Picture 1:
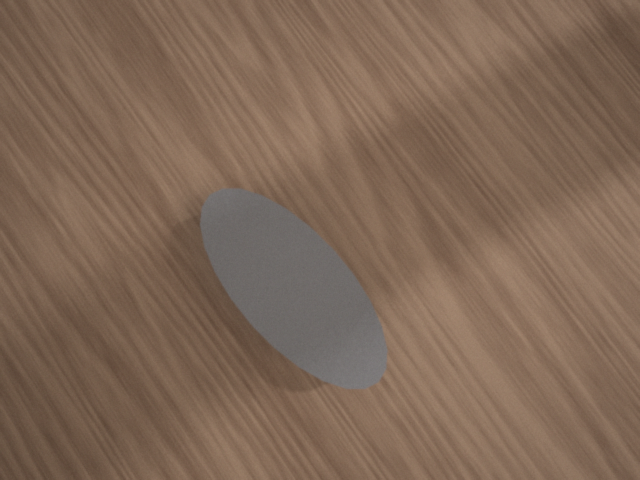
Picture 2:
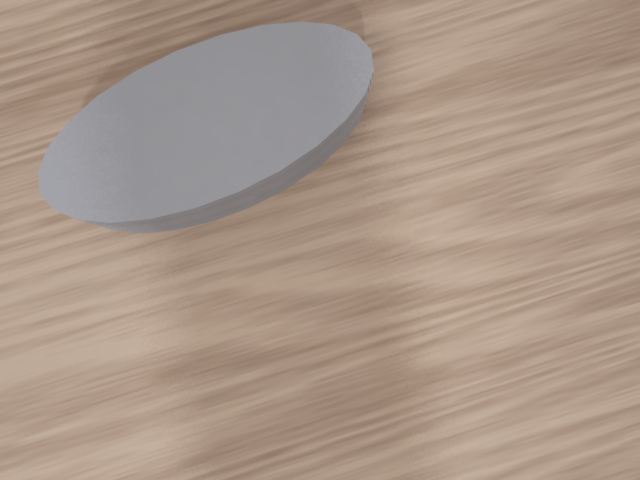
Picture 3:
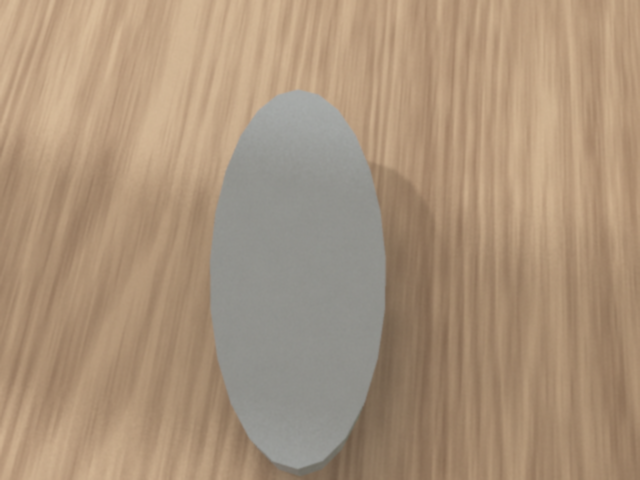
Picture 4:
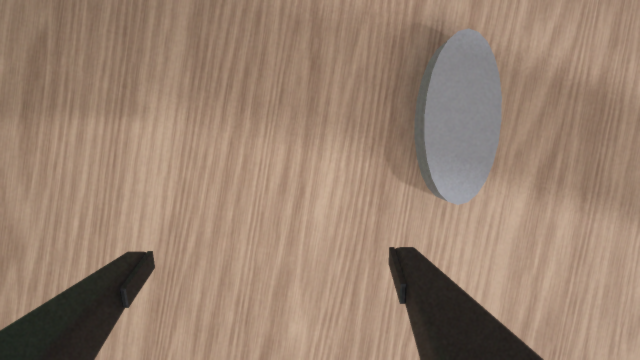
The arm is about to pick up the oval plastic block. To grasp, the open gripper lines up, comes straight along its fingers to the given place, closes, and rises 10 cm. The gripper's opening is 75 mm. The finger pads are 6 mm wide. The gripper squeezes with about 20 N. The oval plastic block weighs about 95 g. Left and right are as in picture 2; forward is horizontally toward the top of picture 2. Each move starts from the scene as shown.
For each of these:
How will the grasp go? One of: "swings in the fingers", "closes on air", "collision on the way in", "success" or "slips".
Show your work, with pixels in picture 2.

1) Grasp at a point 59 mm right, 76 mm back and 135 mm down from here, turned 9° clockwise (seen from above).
Open fingertips: [67, 47] and [138, 285]
Their height above the table: 23 mm
Way in: clear.
The fingers overlap it by 7 mm from their tips.
Width at the pads: 34 mm
Once gripped, the pads press on it about 20° from head-on.
Weight: about 95 g
Center of mass: [216, 134]
The pads can hold that.
Answer: success

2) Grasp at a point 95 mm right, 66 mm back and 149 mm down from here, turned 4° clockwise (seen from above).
Open fingertips: [186, 37] and [277, 248]
Their height above the table: 9 mm
Way in: clear.
The fingers overlap it by 21 mm from their tips.
Width at the pads: 44 mm
Once gripped, the pads press on it head-on.
Weight: about 95 g
Center of mass: [216, 134]
The pads can hold that.
Answer: success
